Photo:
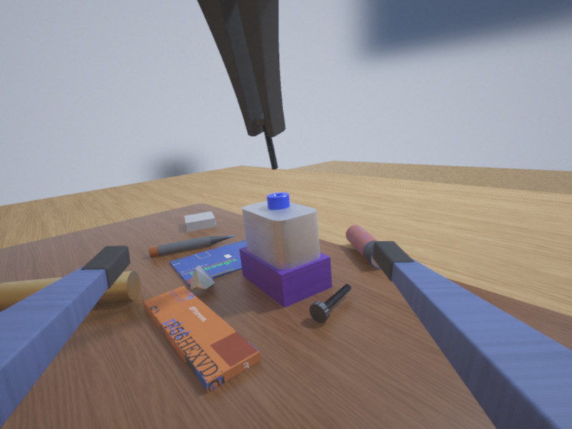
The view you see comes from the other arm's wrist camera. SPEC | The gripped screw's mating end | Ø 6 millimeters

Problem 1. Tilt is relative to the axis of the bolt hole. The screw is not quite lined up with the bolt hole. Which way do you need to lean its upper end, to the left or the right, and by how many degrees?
To the right, 6°
